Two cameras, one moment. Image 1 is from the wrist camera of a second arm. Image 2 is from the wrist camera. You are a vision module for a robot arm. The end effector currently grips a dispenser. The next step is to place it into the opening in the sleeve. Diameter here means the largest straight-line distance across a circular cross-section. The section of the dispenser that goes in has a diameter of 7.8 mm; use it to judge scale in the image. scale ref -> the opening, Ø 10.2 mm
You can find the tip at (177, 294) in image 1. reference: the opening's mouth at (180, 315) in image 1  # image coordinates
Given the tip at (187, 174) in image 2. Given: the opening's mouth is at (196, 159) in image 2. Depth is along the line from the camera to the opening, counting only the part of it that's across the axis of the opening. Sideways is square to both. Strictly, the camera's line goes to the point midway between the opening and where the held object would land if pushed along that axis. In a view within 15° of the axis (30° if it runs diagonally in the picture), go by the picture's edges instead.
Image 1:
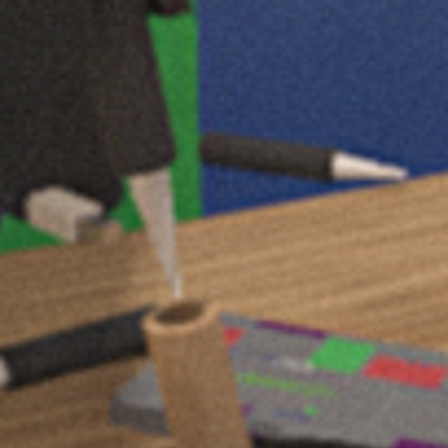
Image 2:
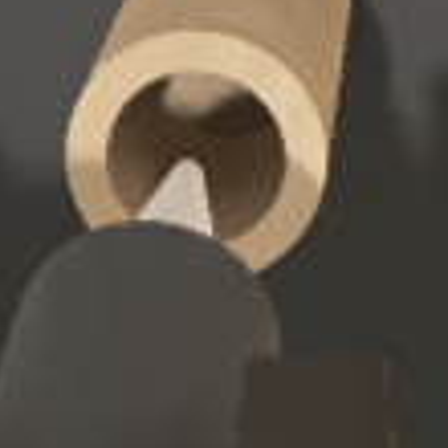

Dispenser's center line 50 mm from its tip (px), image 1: (117, 37)
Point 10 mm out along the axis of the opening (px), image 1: (169, 266)
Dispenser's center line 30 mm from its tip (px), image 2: (141, 374)
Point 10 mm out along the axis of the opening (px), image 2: (182, 205)
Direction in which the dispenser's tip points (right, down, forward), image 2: [0.00, -0.39, 0.92]
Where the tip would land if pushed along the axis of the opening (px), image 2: (193, 155)
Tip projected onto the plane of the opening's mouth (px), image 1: (182, 315)
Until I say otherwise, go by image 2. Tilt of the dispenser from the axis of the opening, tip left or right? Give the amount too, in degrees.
Left, 1 degree
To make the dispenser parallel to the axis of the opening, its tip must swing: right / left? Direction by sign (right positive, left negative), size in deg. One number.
1
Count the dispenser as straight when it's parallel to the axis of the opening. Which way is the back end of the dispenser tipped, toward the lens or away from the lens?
Away from the lens
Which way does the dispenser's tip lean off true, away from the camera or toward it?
Toward
